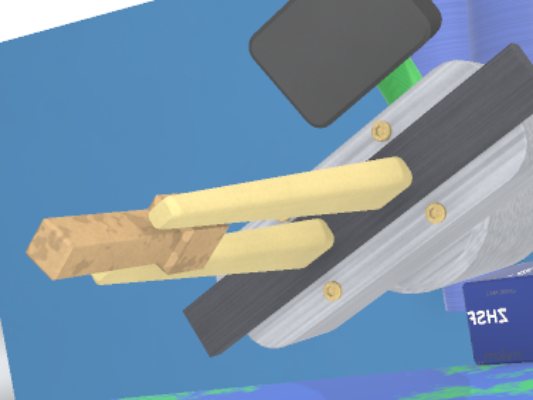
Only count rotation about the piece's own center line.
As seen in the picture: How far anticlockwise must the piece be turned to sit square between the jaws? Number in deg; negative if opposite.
-17
